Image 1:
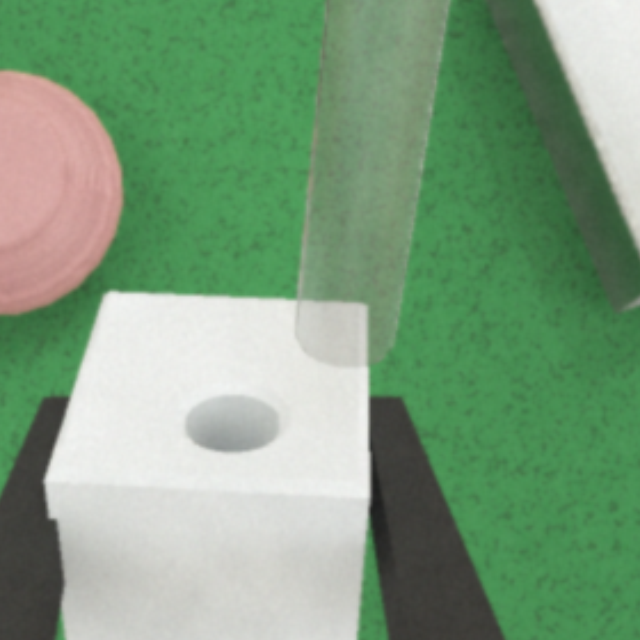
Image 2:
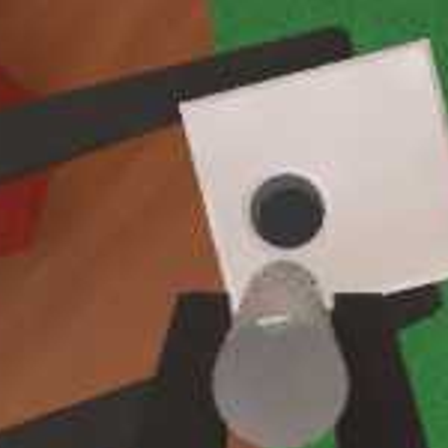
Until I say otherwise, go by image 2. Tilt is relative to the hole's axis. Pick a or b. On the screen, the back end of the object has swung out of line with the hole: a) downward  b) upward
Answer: a
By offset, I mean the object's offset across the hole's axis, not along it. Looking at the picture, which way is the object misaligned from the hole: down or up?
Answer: Down
